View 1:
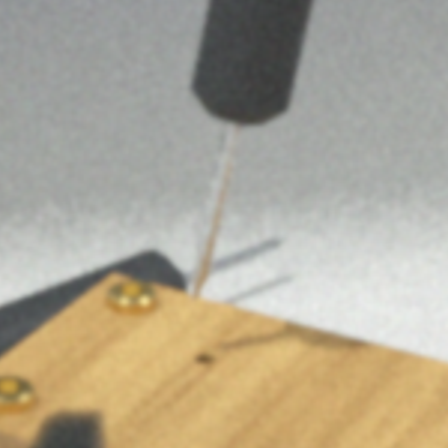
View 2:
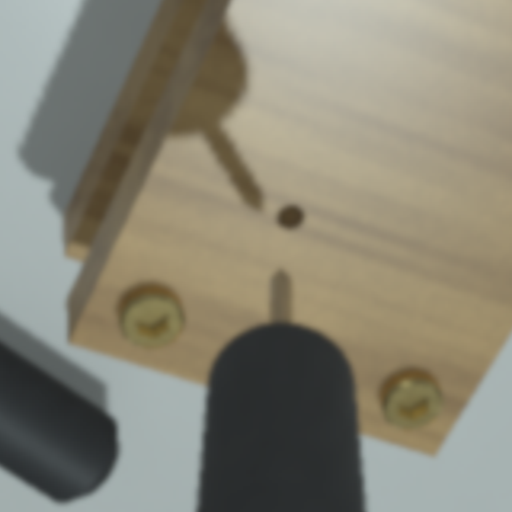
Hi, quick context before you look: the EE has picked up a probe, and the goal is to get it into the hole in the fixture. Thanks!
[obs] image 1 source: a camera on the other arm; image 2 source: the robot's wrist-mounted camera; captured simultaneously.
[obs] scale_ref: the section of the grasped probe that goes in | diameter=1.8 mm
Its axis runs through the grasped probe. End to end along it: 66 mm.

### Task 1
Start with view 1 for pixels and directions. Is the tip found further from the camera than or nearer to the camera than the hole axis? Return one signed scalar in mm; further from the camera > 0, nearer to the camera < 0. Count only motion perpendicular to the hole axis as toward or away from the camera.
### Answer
+1.6
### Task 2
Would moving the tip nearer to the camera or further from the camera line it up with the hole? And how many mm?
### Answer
nearer, 1.6 mm
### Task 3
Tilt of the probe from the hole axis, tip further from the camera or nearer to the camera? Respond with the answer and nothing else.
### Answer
nearer
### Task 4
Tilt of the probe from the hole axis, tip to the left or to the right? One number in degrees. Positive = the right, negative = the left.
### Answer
-10
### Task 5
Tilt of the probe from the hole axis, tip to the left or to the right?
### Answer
left
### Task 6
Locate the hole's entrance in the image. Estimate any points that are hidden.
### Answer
[205, 359]
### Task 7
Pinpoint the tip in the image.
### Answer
[194, 301]
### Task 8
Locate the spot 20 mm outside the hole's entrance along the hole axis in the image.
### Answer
[210, 185]
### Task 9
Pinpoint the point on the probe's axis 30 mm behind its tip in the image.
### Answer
[254, 29]
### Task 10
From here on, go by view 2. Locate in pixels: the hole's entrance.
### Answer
[290, 217]
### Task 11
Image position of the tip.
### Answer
[281, 269]
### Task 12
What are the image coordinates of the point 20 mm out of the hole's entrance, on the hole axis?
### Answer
[324, 351]
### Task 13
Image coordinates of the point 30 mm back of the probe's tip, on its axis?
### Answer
[281, 438]
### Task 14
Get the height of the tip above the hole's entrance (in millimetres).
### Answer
5.9 mm
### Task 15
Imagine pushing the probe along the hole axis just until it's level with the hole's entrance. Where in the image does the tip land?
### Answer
[272, 232]
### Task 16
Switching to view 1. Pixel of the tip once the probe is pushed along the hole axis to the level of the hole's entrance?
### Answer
[193, 351]
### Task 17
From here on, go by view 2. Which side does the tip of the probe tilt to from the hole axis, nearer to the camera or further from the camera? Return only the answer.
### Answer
further
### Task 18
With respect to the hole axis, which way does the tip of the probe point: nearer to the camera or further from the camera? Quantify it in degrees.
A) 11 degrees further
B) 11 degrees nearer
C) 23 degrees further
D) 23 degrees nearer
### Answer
A
